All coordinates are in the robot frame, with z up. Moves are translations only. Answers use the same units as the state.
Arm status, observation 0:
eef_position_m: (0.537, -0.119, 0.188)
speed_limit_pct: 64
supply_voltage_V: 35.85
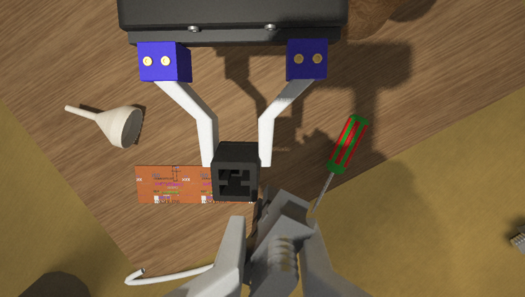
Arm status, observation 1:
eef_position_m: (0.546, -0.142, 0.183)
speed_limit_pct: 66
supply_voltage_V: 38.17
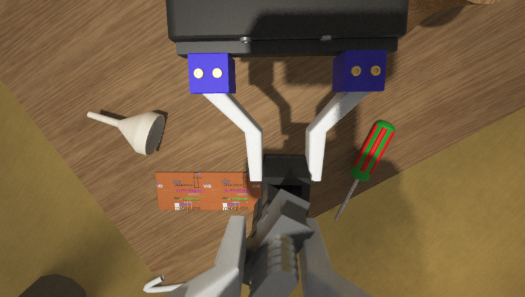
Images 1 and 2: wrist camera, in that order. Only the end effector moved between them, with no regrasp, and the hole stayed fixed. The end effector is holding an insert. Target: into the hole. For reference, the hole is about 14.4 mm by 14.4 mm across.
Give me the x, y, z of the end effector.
(0.546, -0.142, 0.183)
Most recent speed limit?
66%
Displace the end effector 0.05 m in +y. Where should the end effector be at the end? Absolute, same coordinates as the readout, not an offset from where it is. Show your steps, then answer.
Now at (0.546, -0.142, 0.183)
Move by (0.000, 0.050, 0.000)
x: 0.546 + 0.000 = 0.546
y: -0.142 + 0.050 = -0.092
z: 0.183 + 0.000 = 0.183
Answer: (0.546, -0.092, 0.183)
